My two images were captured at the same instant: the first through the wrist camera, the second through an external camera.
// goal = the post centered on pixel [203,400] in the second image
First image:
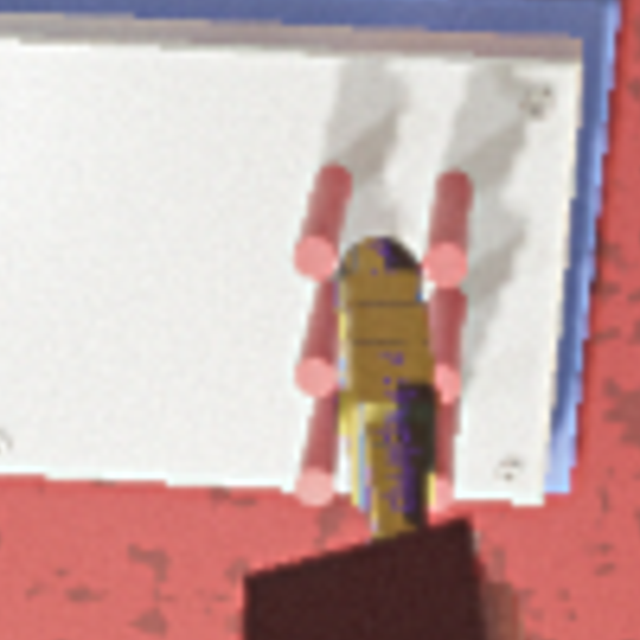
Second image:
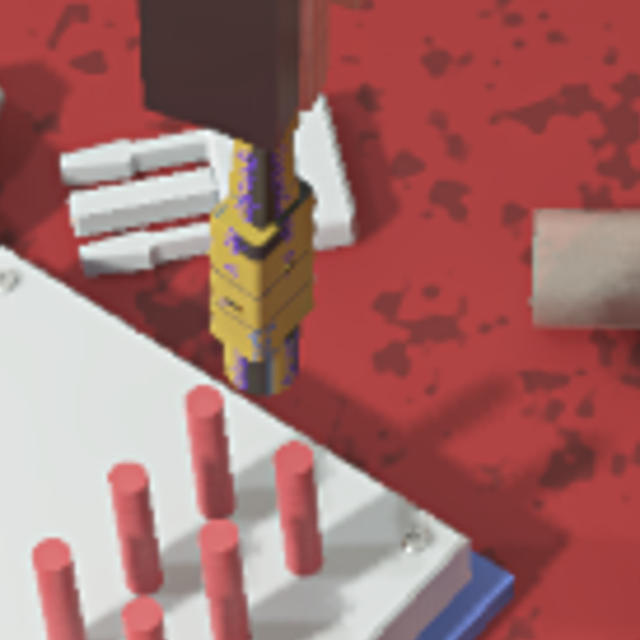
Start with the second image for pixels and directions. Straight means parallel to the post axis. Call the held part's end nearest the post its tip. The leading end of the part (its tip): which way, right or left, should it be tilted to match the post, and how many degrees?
Right, 3°
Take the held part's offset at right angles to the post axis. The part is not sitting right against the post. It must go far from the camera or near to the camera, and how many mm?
Far from the camera, by 4 mm.
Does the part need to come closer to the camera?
No.
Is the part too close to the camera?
Yes.
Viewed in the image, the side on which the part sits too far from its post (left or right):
Right
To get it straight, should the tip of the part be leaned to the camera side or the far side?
Lean it 6° to the camera side.
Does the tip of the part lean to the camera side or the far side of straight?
It leans to the far side, by 6°.
